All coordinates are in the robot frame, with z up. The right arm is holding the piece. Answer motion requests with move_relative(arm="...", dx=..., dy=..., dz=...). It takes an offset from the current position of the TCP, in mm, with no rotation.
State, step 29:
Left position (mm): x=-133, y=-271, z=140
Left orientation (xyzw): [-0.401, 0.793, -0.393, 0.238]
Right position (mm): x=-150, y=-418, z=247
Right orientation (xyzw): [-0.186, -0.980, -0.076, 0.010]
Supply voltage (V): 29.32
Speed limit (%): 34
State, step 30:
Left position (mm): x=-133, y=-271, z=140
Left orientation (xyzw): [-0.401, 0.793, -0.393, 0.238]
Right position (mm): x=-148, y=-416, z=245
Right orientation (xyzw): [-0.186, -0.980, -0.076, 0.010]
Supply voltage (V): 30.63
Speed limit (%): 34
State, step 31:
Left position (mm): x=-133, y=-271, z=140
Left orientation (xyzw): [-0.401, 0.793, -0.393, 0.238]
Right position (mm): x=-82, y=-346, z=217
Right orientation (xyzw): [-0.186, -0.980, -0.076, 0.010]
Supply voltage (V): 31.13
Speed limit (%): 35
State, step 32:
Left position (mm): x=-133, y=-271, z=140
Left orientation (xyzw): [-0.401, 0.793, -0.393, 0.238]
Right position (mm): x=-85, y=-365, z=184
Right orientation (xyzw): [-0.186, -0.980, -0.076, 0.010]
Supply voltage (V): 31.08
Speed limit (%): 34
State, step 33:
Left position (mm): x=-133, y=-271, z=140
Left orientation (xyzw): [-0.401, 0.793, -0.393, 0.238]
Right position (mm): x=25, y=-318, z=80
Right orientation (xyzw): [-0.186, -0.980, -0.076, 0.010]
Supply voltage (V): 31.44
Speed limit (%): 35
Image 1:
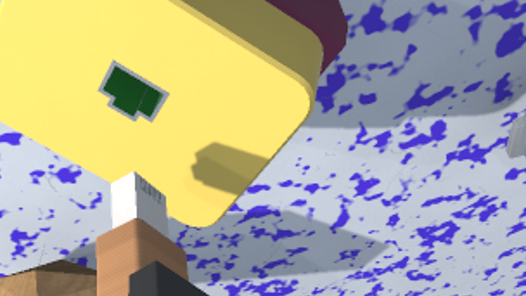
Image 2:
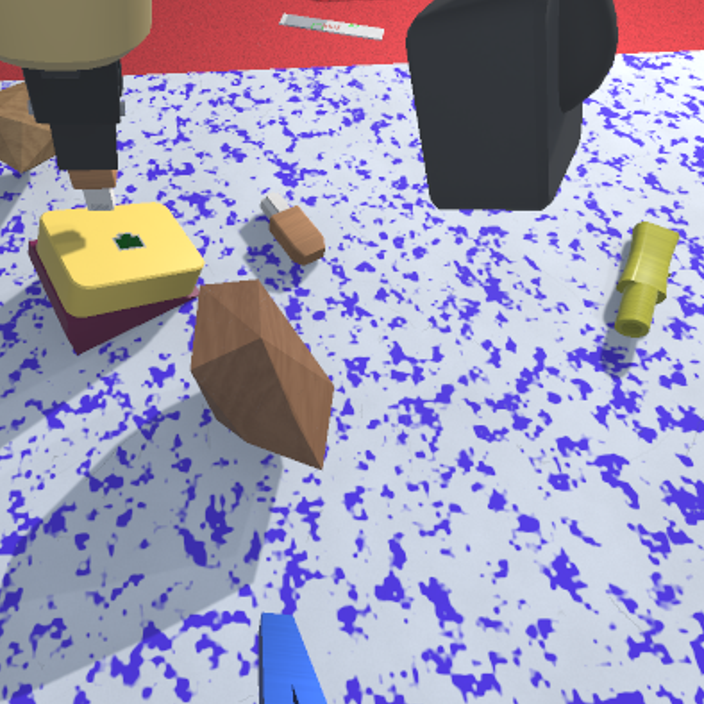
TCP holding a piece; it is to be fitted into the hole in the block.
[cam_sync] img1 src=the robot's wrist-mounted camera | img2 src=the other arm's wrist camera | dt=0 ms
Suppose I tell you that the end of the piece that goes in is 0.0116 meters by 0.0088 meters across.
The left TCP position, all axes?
x=-133, y=-271, z=140
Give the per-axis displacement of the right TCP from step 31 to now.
x=107, y=28, z=-137
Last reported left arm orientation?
[-0.401, 0.793, -0.393, 0.238]
